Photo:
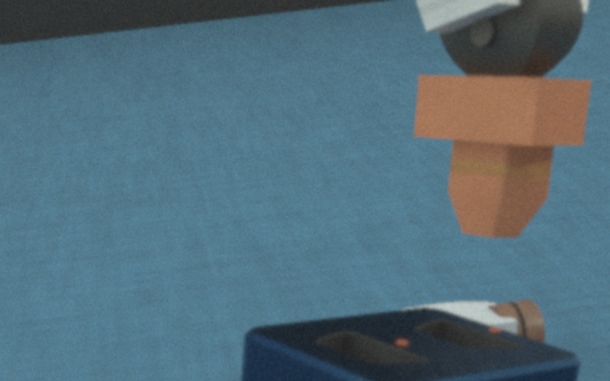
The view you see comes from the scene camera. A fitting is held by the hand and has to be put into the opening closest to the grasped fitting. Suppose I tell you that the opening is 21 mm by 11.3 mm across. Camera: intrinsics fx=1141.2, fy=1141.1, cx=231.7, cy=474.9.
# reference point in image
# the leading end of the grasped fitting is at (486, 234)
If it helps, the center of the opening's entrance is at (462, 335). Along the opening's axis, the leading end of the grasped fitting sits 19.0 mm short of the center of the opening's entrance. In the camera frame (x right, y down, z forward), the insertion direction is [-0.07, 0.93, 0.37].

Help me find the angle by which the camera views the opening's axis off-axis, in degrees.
76°

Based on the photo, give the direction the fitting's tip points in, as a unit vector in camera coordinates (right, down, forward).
[-0.04, 0.95, 0.32]

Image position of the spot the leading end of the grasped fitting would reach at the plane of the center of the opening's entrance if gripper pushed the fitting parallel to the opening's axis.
(470, 337)

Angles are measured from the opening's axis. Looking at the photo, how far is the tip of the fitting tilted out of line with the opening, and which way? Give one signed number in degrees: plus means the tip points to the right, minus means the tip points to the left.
3°

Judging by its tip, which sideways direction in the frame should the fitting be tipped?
Left

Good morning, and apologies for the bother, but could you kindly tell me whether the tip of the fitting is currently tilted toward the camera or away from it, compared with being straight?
Toward

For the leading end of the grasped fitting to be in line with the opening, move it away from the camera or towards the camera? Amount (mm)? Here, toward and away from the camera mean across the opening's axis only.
Away, 1 mm

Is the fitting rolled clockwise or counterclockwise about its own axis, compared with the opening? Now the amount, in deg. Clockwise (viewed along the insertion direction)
Counterclockwise, 3°

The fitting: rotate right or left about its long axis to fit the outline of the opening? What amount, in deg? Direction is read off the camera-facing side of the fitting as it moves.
Left, 3°
